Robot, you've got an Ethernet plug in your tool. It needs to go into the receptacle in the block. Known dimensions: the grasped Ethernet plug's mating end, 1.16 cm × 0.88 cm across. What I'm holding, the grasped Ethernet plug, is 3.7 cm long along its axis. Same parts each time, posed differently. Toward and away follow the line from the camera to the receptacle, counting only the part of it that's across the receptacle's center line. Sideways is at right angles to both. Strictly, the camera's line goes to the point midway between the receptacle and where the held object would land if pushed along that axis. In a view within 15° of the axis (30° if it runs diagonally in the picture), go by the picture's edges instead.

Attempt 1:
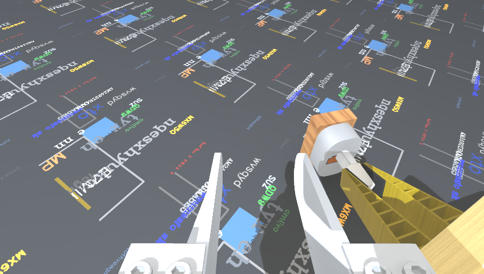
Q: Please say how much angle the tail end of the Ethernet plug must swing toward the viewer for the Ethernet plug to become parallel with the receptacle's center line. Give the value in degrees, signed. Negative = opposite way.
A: 0
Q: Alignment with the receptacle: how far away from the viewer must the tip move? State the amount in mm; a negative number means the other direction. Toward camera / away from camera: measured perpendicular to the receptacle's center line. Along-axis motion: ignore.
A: +1.6
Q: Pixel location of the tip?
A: x=341, y=154
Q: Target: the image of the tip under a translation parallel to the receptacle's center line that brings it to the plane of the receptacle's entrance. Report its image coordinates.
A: x=341, y=154
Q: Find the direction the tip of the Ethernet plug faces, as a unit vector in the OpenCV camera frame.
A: [-0.29, -0.72, 0.63]

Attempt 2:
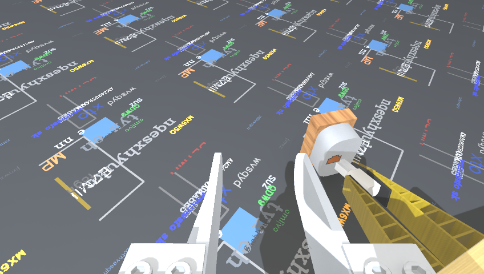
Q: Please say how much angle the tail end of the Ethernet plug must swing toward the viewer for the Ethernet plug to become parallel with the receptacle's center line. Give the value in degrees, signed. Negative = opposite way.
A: -11
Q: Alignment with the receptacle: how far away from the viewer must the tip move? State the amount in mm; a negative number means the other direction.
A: +3.8
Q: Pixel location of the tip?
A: x=340, y=164
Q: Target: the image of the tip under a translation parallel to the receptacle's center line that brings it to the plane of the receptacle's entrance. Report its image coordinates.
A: x=335, y=156
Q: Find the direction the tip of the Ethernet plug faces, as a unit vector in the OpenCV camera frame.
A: [-0.38, -0.48, 0.79]

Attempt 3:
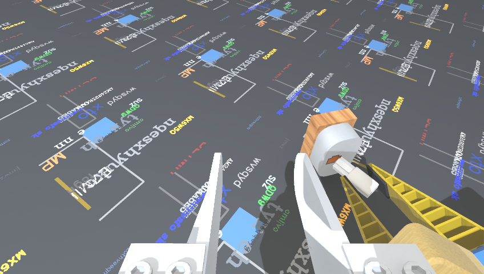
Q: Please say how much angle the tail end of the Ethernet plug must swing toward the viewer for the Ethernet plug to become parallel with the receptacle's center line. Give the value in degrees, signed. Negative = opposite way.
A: +12
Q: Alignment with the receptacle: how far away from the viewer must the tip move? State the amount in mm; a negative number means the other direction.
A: +1.6
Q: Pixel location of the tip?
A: x=336, y=162
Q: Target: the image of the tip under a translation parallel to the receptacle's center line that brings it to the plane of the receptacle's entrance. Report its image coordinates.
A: x=334, y=158
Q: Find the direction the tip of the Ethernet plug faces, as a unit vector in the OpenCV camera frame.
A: [-0.62, -0.59, 0.51]

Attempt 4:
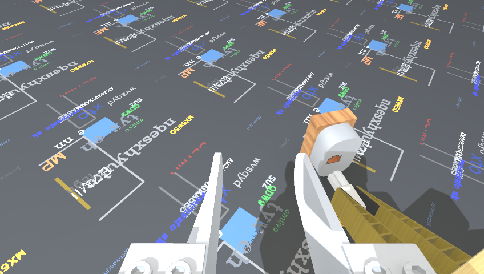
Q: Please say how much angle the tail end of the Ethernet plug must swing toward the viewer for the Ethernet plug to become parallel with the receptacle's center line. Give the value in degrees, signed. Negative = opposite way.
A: +1
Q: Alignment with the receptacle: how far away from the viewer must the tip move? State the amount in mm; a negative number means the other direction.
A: -0.5
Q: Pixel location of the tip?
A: x=333, y=174
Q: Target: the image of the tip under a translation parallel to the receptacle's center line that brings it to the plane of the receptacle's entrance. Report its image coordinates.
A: x=327, y=164
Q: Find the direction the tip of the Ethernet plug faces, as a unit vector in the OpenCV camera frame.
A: [-0.31, -0.72, 0.62]

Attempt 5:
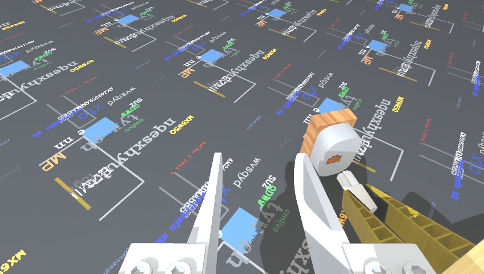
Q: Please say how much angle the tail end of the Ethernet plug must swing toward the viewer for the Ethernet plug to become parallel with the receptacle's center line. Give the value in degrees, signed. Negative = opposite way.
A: 0
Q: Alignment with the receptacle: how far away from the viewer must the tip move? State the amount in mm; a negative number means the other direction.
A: 0.0
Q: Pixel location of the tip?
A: x=343, y=174
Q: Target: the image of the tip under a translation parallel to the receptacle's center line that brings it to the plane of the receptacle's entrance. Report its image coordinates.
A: x=333, y=159
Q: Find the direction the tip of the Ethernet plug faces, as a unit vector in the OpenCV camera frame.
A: [-0.29, -0.72, 0.63]

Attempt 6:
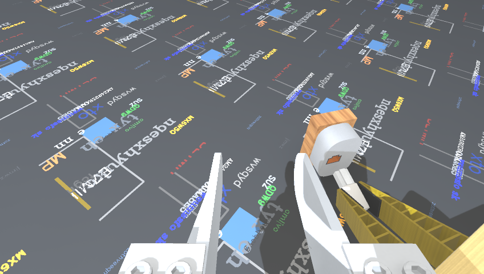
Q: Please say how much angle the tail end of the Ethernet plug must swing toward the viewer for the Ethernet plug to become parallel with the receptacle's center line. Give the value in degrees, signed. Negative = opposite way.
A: +7
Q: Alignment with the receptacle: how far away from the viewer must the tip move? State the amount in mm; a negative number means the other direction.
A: -2.4
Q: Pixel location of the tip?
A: x=339, y=171
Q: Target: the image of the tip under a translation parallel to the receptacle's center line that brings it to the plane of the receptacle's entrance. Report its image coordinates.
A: x=333, y=161
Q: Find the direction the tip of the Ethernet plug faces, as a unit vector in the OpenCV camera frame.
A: [-0.28, -0.81, 0.51]

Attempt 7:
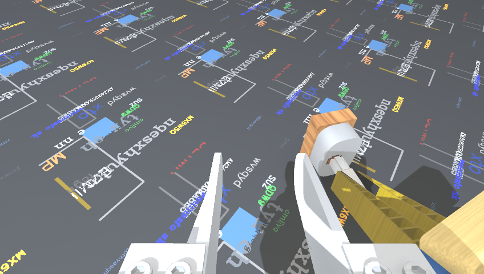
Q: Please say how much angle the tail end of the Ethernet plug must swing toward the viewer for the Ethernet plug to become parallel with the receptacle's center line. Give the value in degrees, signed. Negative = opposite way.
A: -3
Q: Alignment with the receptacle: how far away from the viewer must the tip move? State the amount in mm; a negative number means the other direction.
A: -1.0
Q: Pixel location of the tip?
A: x=335, y=160
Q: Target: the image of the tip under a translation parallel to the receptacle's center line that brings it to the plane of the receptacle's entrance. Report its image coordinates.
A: x=335, y=159
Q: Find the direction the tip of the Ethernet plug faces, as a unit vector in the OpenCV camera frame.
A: [-0.26, -0.70, 0.67]

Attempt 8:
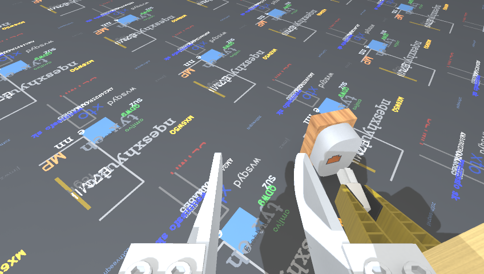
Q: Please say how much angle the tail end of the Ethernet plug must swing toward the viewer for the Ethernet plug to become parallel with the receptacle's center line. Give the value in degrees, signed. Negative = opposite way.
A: -7
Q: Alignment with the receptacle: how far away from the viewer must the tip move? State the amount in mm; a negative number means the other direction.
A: +4.0
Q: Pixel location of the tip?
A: x=344, y=171
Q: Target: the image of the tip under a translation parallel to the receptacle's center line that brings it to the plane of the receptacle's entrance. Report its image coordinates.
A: x=334, y=157
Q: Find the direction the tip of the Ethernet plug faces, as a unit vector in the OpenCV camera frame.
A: [-0.09, -0.74, 0.66]
